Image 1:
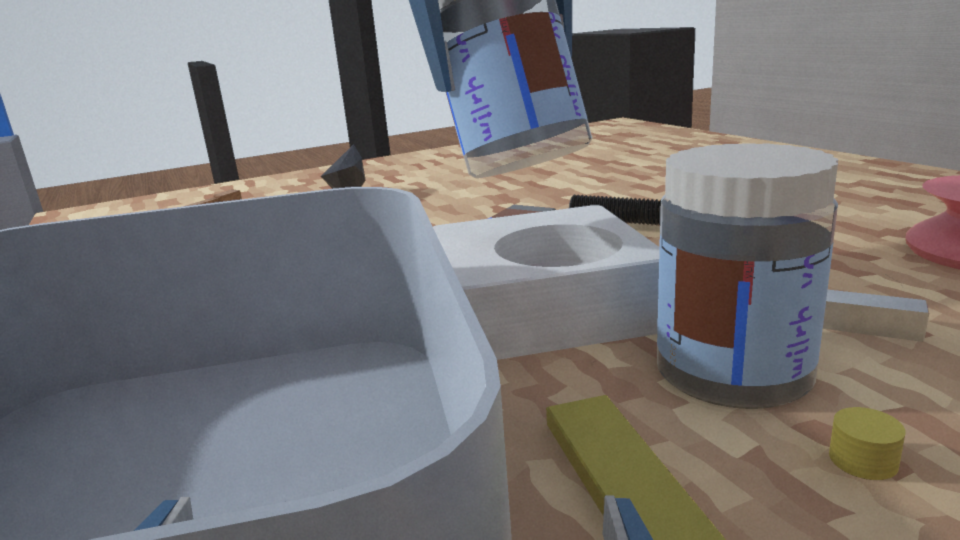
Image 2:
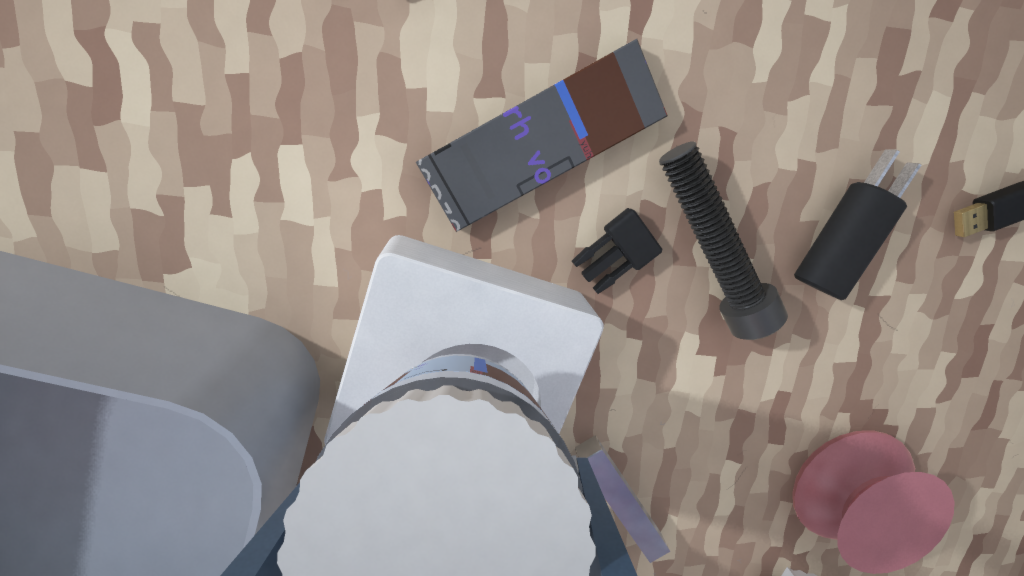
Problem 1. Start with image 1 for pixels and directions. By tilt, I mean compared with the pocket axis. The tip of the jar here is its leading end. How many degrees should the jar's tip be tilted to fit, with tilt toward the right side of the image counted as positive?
-13°
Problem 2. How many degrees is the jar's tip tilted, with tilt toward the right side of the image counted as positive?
13°
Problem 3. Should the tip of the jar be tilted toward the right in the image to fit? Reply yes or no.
no
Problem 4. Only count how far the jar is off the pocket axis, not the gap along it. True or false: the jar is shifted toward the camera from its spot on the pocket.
False
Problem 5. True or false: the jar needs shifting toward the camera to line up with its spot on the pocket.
True
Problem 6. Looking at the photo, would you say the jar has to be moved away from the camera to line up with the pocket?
No
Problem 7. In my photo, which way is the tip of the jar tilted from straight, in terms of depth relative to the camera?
Toward the camera
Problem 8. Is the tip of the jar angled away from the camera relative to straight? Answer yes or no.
no
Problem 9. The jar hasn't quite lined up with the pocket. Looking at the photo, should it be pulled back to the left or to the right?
It should be pulled back to the right.
